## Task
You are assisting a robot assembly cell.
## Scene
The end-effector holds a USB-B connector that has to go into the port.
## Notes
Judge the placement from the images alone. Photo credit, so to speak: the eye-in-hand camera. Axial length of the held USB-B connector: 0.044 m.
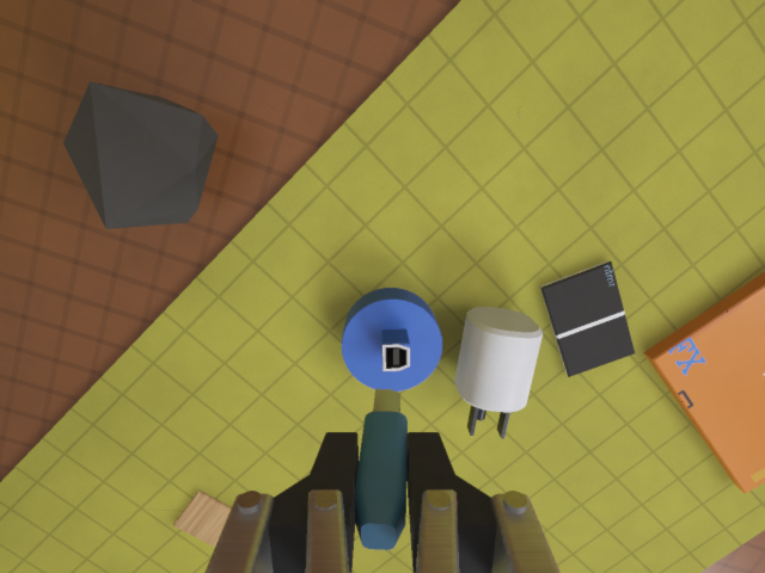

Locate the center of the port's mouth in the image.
(396, 357)
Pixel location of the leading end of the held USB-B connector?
(388, 399)
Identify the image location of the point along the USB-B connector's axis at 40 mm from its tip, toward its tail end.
(379, 521)
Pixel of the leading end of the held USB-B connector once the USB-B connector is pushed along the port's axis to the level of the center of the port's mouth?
(384, 351)
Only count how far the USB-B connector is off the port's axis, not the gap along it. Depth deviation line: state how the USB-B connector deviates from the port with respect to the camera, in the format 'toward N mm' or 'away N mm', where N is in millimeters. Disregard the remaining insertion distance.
toward 3.0 mm
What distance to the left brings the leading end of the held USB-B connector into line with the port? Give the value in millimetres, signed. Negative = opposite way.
-4.0
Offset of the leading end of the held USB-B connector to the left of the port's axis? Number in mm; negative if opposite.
+4.0
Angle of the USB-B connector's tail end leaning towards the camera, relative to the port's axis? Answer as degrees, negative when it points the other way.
-9.4
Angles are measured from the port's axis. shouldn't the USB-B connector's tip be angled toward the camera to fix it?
no
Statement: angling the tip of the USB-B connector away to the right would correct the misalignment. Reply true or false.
false
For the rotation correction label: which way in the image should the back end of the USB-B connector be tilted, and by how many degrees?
Right, 5.8°
